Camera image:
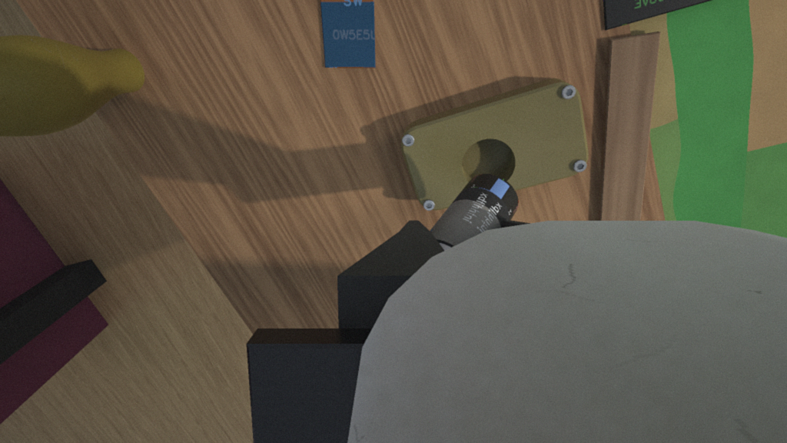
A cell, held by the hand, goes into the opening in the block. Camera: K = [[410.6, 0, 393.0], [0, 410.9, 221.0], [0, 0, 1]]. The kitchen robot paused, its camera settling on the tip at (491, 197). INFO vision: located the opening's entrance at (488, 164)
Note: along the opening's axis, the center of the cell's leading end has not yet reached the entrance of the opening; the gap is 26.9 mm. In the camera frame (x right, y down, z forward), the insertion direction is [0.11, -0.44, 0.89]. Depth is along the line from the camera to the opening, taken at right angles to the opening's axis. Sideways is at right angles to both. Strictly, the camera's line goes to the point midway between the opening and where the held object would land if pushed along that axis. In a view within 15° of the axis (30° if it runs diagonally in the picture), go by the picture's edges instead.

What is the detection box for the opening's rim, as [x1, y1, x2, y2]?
[461, 138, 515, 189]
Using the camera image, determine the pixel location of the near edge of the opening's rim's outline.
(481, 140)
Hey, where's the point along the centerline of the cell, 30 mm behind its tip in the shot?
(465, 235)
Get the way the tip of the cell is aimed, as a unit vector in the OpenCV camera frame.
[0.53, -0.58, 0.62]
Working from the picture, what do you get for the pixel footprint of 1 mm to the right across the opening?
2.0
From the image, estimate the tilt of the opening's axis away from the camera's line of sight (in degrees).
19.4 degrees
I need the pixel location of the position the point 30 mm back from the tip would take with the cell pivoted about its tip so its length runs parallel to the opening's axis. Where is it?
(499, 225)
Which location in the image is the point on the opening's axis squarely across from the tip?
(493, 183)
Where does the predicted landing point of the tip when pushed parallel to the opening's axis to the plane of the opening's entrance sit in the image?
(486, 177)
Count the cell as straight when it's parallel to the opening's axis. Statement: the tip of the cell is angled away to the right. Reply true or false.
true
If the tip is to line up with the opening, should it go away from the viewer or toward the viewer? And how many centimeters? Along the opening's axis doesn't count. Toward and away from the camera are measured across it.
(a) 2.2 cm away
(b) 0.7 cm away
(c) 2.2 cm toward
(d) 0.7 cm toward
d
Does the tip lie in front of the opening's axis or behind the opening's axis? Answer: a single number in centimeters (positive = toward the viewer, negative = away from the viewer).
-0.7
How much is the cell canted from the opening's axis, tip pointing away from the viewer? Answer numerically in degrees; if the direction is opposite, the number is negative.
-5.1
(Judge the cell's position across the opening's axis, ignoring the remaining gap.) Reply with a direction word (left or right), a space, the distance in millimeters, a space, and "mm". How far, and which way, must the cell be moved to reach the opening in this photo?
right 3 mm
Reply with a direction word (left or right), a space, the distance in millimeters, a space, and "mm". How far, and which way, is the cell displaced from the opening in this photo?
left 3 mm
